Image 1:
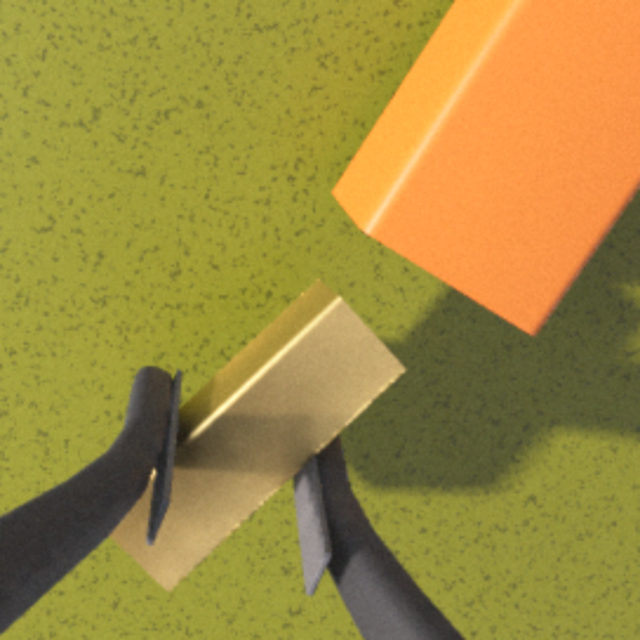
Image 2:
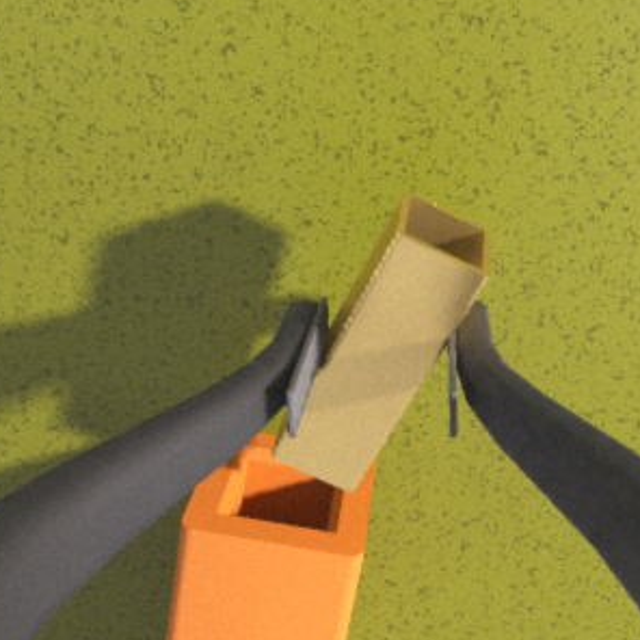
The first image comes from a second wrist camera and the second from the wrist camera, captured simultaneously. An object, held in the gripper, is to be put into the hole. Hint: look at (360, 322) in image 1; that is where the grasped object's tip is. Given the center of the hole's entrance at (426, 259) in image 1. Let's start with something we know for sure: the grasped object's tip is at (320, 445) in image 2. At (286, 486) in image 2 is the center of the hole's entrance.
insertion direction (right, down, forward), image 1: [0.53, -0.83, -0.15]
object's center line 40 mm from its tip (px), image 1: (160, 509)
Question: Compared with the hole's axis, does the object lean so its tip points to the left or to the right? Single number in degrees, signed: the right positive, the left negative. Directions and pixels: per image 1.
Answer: +13
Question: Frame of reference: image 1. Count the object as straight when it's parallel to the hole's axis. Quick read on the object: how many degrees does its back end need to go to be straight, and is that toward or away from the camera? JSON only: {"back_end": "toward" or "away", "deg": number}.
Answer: {"back_end": "away", "deg": 12}
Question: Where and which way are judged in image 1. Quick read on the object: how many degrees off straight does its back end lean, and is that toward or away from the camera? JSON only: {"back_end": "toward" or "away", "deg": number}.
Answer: {"back_end": "toward", "deg": 12}
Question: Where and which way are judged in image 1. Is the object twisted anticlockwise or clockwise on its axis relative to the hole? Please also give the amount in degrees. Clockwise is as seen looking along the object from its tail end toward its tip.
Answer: 0 deg
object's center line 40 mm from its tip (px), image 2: (428, 261)
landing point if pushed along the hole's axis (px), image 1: (408, 251)
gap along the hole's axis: 12.6 mm
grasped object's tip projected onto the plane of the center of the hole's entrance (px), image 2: (308, 507)
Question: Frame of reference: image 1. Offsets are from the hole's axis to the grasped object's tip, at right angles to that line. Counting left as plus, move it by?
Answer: -2.9 mm
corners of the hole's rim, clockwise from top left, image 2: (249, 451), (338, 467), (327, 525), (229, 508)
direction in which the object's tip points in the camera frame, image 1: [0.73, -0.68, 0.02]
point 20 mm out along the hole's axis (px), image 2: (303, 388)
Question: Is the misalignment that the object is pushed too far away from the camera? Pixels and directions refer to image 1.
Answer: No
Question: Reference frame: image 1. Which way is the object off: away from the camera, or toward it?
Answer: toward
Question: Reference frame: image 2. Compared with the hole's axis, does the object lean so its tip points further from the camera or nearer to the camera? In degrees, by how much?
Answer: further, 8 deg
